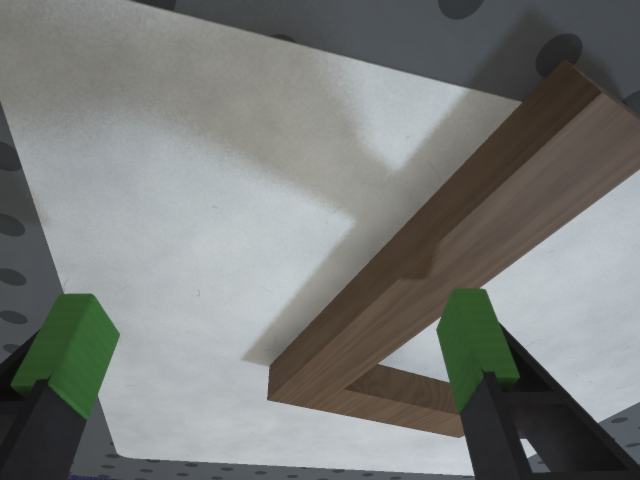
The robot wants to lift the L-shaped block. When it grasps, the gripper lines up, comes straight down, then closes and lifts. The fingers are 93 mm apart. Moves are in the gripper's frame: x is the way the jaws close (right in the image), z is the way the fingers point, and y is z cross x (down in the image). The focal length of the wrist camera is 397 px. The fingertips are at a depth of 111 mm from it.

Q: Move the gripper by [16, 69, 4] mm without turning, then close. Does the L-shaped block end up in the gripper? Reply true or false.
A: false
